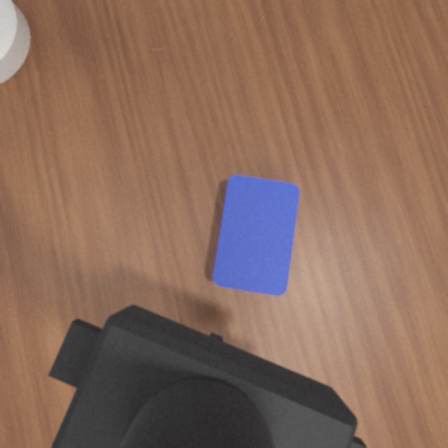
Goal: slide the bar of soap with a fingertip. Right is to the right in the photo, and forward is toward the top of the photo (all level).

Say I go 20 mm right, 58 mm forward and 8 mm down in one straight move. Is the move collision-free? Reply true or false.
false
